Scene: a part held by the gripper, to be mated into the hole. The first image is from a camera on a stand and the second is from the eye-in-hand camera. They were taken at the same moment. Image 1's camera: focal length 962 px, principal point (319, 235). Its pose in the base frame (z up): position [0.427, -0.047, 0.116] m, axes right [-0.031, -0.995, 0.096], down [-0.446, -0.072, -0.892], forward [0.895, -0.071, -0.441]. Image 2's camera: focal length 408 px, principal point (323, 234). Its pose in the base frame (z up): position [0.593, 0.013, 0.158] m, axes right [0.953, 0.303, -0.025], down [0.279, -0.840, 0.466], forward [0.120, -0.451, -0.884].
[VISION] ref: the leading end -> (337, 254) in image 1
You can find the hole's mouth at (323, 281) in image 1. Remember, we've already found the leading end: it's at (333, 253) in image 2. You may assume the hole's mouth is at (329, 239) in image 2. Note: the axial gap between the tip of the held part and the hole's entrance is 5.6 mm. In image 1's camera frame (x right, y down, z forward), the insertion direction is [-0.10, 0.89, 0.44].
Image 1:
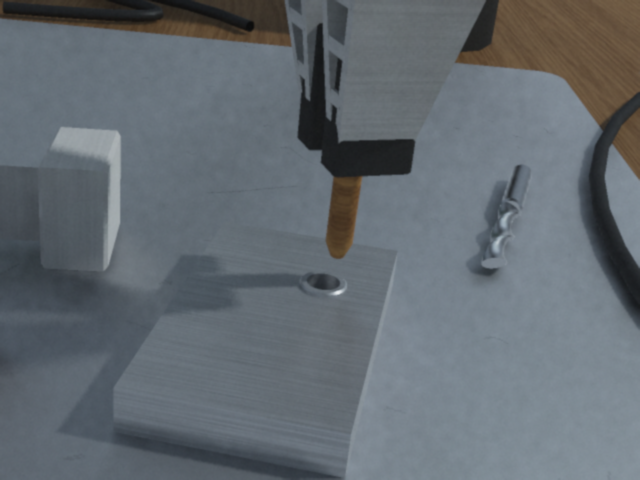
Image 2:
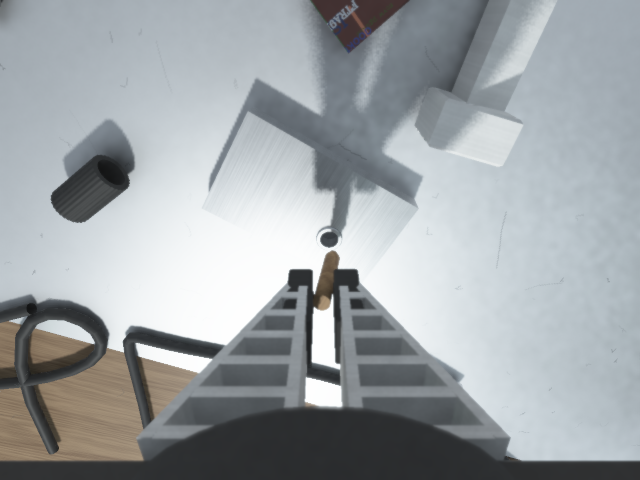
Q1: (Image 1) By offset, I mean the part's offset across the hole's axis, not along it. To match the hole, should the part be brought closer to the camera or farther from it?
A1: Closer

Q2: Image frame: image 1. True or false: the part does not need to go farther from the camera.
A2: True

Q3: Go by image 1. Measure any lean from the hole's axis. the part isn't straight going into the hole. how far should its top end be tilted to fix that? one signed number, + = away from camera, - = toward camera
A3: +7°

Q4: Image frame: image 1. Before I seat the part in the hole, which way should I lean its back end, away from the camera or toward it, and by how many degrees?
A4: Away from the camera, by 7 degrees.
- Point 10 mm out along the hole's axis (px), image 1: (327, 242)
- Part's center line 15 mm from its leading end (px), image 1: (344, 197)
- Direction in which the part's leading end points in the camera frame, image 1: [-0.10, 0.83, 0.54]
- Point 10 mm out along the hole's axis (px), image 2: (328, 252)
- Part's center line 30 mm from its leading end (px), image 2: (323, 296)
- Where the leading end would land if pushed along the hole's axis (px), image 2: (333, 246)
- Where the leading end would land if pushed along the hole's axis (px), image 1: (334, 276)

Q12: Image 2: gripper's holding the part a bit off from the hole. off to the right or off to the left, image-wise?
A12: to the right
